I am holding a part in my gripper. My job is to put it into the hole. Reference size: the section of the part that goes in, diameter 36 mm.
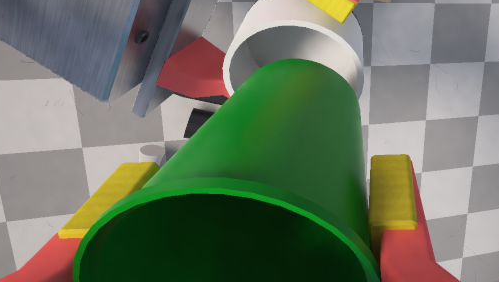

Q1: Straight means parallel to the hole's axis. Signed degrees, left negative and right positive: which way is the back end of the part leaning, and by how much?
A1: -6°
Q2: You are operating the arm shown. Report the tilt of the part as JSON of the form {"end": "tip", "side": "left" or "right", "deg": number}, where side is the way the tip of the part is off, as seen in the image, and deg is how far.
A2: {"end": "tip", "side": "right", "deg": 6}
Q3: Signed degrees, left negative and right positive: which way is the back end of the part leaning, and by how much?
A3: -6°
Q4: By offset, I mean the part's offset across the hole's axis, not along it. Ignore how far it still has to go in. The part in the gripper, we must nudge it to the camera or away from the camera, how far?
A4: To the camera, 1.8 mm.
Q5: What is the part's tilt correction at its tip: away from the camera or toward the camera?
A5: The tip needs 8° toward the camera.
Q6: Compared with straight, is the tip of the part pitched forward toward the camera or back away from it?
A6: The tip is pitched back away from the camera.
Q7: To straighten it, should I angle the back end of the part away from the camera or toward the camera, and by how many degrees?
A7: Away from the camera, 8 degrees
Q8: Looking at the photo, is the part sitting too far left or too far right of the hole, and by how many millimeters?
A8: Too far right, 3.5 mm
